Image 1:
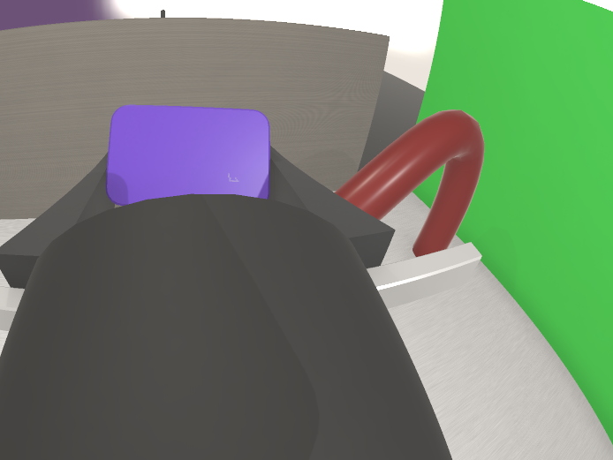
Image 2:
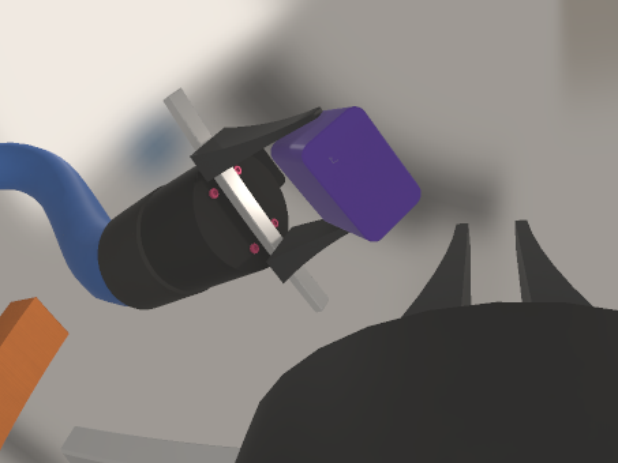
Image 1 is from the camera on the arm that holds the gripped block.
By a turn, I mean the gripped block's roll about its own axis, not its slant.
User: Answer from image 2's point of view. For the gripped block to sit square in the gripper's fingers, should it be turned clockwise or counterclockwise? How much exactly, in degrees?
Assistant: Clockwise, 6°
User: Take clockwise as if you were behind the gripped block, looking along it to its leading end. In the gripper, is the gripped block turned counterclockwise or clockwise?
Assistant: Clockwise
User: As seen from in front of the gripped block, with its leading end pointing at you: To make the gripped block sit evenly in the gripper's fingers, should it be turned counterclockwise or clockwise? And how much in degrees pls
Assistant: Clockwise, 6°
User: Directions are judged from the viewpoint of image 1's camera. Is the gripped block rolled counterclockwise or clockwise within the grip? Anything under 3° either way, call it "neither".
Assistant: Clockwise
